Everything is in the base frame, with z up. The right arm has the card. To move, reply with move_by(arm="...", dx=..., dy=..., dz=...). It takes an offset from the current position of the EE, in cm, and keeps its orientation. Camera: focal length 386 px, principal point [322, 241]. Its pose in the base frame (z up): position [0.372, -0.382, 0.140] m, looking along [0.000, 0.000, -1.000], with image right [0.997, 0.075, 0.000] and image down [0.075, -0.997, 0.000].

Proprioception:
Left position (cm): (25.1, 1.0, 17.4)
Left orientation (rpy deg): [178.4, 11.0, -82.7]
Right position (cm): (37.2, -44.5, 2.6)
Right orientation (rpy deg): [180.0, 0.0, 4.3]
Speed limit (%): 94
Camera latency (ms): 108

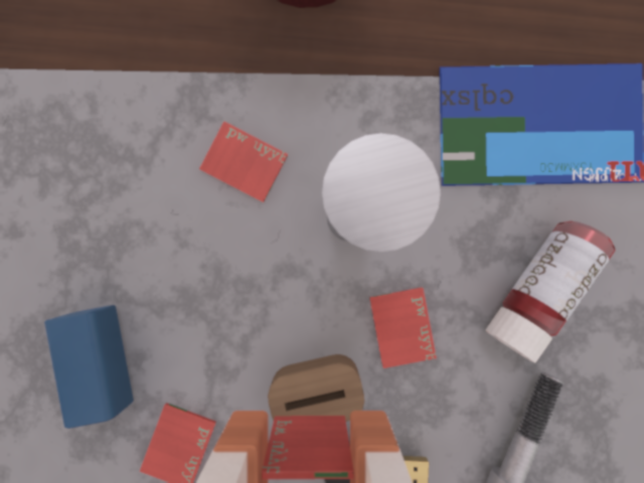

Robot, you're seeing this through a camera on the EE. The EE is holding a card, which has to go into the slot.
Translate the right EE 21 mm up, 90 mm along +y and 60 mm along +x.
move_by(arm="right", dx=6.0, dy=9.0, dz=2.1)
